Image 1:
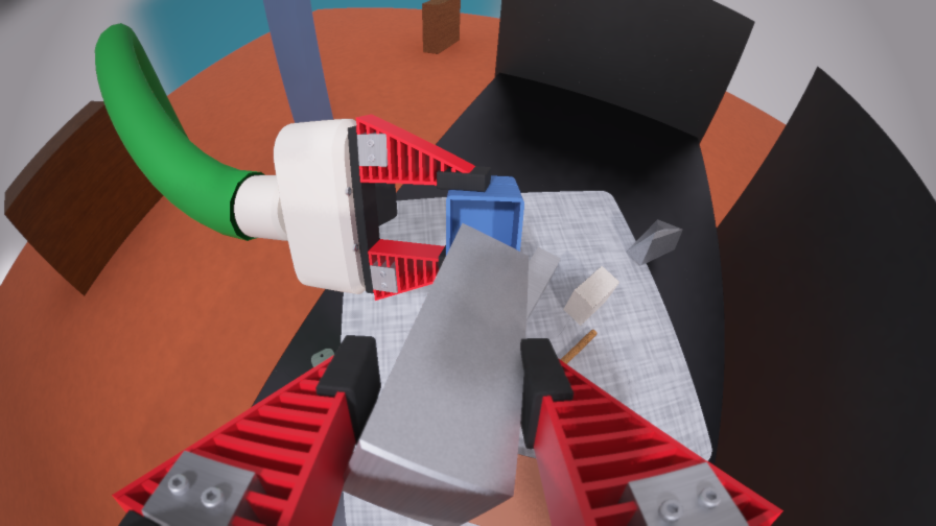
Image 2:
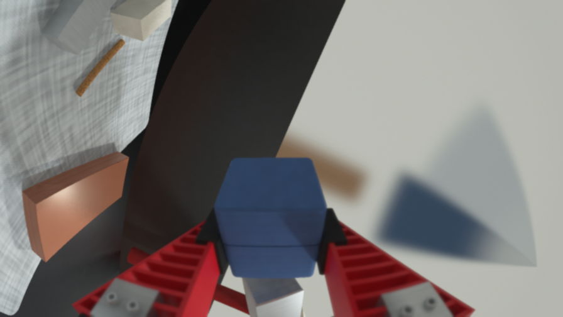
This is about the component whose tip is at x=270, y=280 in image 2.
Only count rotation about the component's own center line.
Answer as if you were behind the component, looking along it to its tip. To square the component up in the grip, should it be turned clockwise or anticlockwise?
anticlockwise
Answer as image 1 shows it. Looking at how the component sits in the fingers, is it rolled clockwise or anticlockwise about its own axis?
clockwise
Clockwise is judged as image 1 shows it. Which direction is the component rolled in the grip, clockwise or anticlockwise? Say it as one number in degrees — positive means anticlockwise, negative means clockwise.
-23
